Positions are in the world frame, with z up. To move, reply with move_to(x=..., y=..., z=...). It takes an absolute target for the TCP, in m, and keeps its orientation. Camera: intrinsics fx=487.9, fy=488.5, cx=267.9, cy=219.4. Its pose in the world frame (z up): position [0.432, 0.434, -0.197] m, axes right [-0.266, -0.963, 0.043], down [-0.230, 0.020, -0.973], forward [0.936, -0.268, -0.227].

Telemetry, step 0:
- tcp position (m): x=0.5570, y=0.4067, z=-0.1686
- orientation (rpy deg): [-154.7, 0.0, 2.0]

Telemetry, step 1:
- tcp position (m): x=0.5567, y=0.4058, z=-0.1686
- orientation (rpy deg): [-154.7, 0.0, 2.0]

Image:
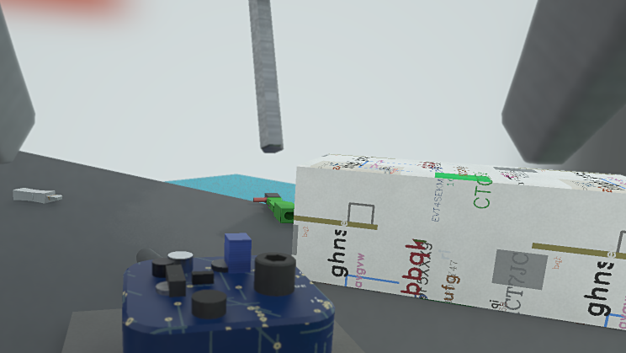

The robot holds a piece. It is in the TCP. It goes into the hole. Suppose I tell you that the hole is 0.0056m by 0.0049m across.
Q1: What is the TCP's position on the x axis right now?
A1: 0.5567 m
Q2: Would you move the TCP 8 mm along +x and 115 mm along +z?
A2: move_to(x=0.5647, y=0.4058, z=-0.0536)
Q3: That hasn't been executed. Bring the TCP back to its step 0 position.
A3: move_to(x=0.5570, y=0.4067, z=-0.1686)
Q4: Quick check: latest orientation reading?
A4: [-154.7, 0.0, 2.0]
